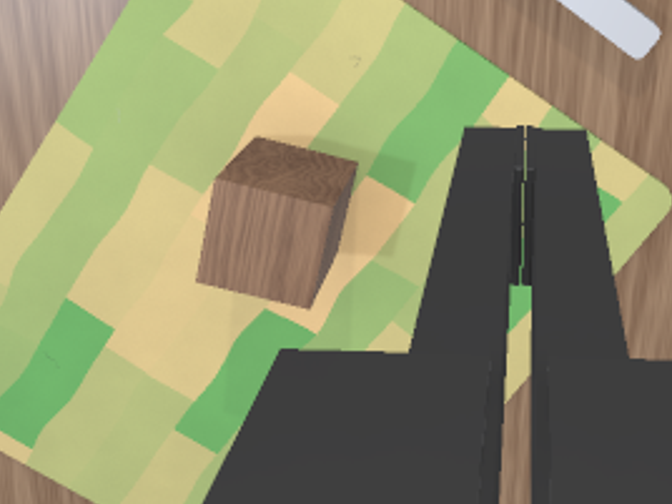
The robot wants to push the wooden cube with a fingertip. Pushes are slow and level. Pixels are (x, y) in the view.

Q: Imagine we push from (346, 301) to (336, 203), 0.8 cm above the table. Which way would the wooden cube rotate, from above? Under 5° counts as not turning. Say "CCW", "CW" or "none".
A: CCW
